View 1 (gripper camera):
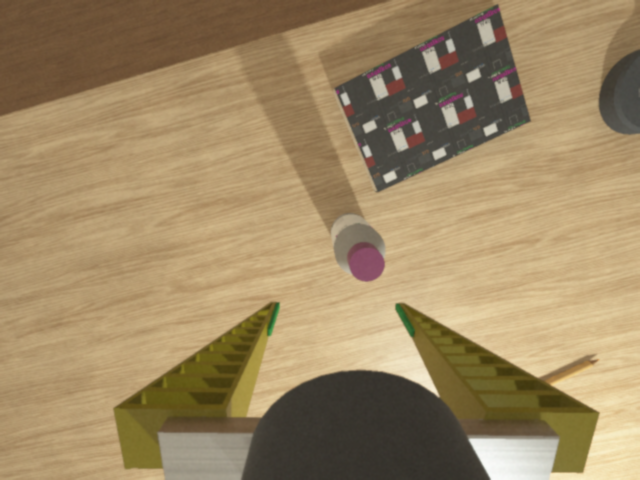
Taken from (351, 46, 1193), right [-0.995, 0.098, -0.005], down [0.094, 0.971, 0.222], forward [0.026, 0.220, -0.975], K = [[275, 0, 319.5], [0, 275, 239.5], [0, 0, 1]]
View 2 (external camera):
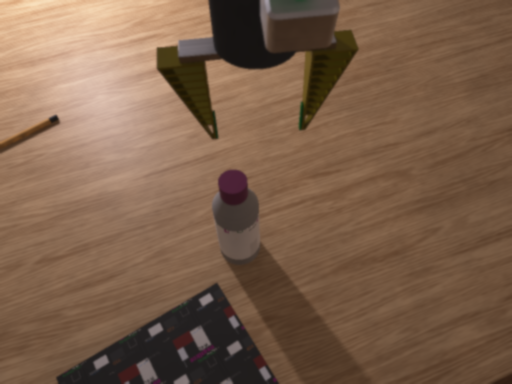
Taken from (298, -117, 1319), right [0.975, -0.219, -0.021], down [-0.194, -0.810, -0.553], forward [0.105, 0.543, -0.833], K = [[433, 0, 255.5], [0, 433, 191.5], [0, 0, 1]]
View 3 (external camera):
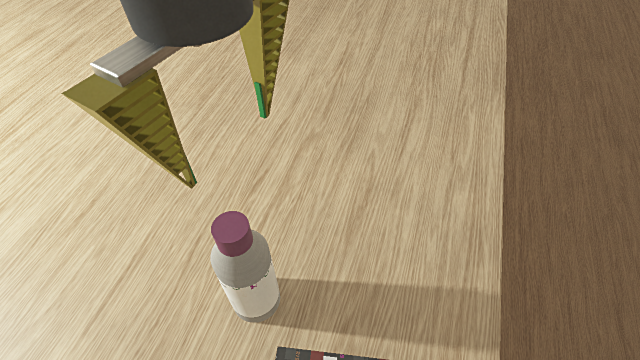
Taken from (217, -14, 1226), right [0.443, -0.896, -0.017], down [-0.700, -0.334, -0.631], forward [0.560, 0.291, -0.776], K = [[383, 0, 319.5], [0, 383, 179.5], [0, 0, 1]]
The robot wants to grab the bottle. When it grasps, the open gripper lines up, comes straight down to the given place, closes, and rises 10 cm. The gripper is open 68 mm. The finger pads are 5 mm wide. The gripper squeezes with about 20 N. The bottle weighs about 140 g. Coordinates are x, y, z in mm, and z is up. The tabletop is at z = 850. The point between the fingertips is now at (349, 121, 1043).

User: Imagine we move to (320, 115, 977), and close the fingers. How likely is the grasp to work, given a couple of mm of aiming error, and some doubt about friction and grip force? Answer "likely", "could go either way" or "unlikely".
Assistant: likely

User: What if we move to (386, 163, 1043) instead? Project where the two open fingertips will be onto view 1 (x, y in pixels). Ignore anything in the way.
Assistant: (229, 371) and (337, 372)

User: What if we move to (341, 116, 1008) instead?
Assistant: (296, 276) and (392, 276)

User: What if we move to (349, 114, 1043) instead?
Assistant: (278, 295) and (394, 296)

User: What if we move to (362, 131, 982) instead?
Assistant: (275, 284) and (359, 285)

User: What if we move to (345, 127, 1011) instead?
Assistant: (292, 292) and (388, 292)

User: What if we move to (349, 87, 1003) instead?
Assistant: (282, 235) and (378, 236)

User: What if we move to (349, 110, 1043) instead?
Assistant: (277, 289) and (394, 289)

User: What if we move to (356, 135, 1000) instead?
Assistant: (281, 297) and (371, 298)
